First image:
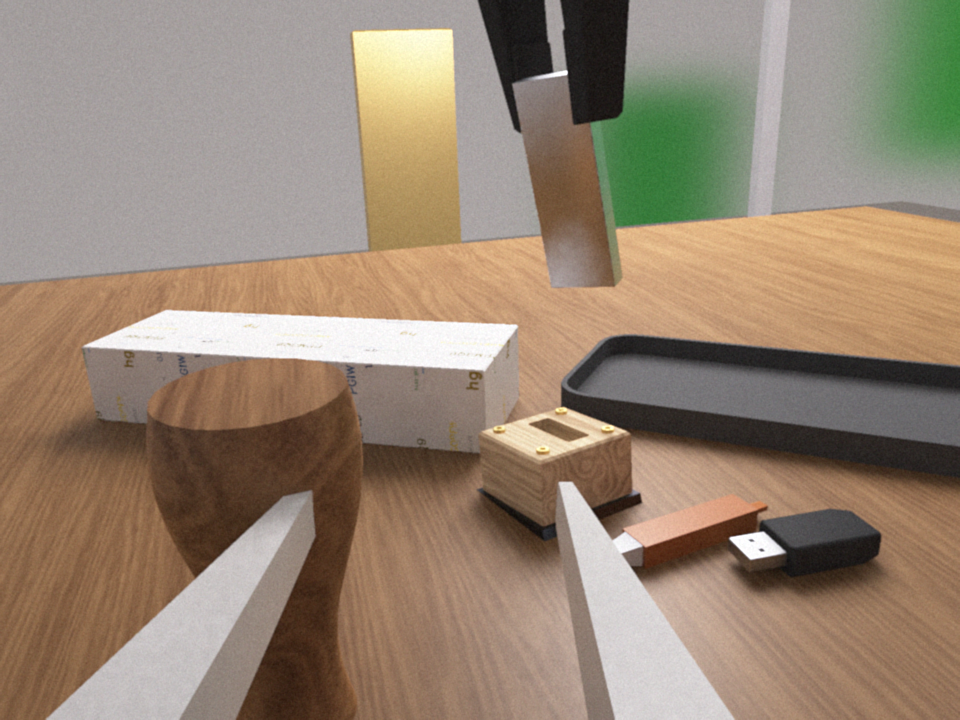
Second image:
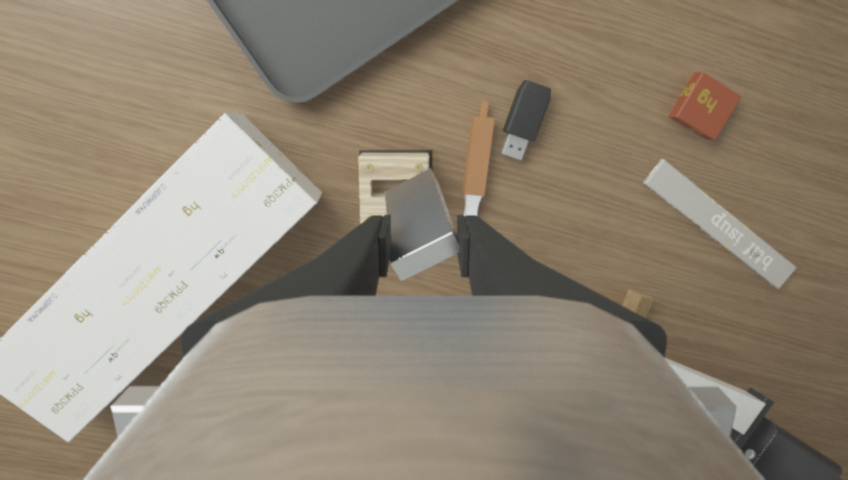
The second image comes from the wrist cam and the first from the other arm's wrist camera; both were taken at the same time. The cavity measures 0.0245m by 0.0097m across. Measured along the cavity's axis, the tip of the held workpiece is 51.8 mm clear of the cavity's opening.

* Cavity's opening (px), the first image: (557, 429)
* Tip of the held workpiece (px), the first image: (586, 282)
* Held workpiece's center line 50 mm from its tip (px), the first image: (560, 129)
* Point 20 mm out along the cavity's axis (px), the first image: (554, 375)
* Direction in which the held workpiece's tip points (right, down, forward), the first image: [0.22, 0.88, 0.42]
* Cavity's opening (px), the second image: (393, 188)
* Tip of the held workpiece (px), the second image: (411, 187)
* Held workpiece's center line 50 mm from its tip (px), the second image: (421, 236)
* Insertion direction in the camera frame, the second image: [-0.03, -0.24, 0.97]
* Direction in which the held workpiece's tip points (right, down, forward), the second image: [-0.10, -0.43, 0.90]
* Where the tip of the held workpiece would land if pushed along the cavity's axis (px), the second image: (411, 173)
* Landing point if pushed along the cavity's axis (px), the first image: (593, 430)

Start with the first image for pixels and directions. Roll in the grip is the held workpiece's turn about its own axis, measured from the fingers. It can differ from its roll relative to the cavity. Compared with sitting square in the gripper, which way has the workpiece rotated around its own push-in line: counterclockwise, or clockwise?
It has rotated counterclockwise, by 27 degrees.

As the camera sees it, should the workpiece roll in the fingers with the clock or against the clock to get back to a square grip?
with the clock

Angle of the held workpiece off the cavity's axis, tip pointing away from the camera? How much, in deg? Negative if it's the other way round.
11

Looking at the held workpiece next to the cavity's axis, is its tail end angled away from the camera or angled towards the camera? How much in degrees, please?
Towards, 11°

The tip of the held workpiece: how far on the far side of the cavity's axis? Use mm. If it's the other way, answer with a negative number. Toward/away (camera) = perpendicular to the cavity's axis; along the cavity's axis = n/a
-2.5

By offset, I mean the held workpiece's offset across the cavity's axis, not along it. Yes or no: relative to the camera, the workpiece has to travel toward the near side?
No

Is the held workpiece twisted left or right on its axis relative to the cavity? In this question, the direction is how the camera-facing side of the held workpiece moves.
Right

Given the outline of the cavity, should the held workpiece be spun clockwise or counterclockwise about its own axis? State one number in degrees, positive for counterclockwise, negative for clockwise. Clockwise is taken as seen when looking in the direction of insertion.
-28

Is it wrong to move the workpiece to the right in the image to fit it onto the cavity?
Yes

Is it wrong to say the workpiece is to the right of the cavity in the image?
No
